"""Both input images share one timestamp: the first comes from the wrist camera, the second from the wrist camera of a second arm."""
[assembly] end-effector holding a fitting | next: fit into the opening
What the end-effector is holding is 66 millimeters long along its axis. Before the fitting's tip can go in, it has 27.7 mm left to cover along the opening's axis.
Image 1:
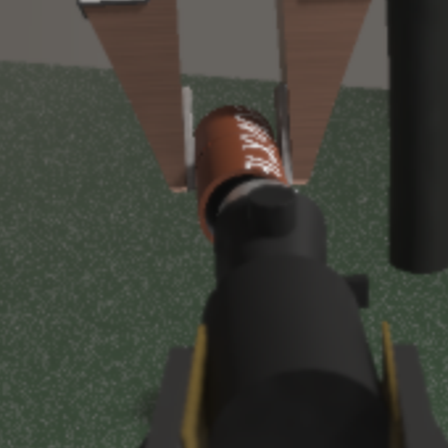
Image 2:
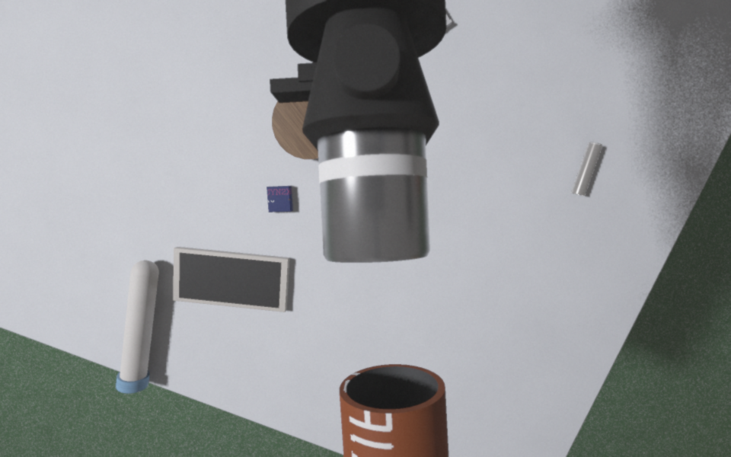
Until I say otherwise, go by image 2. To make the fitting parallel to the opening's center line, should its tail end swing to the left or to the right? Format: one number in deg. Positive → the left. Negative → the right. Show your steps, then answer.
Tip at [376, 257]
30 mm back along its center line: [368, 75]
If it were straight, that would be at [365, 73]
The difference has a component of 2.6 px to the right
At about 6.12 px/mm, that's 2.6 / 6.12 = 0.4 mm
Its tail end leans asin(0.4 / 30) = 1° that way, so its tip points to the left
=> 1
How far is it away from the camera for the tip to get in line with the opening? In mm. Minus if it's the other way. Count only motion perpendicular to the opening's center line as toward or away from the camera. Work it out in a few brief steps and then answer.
Image 2: tip at [376, 257], opening at [391, 385]
Image 1: tip at [262, 218], opening at [246, 212]
Let g be the gap along the axis, d the offset away from image 2's camera, and s the offset to the right in image 2
s ≈ -1.3 mm
In image 2 it looks 19.9 mm out along the axis: 0.9 g + 0.43 d = 19.9
In image 1 it looks 1.8 mm out along the axis: 0.44 g + 0.89 d - 0.12 s = 1.8
Solving: g = 27.8 mm, d = -11.9 mm
=> 11.9
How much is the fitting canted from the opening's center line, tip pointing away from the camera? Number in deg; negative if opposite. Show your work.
If it were straight, the fitting would be seen about 83° from end-on
It's seen about 85° from end-on
Its tail end leans 85 - 83 = 2° further from the camera, so its tip points nearer to the camera
=> -2
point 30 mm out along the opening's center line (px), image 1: [258, 278]
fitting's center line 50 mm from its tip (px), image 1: [289, 375]
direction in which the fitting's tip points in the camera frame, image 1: [-0.11, -0.38, 0.92]
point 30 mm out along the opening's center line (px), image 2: [382, 237]
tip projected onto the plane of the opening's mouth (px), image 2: [386, 417]
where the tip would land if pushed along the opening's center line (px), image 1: [250, 162]
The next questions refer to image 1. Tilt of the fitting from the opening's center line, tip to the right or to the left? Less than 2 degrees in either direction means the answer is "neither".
neither
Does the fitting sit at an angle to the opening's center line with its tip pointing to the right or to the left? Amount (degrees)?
right, 1 degree
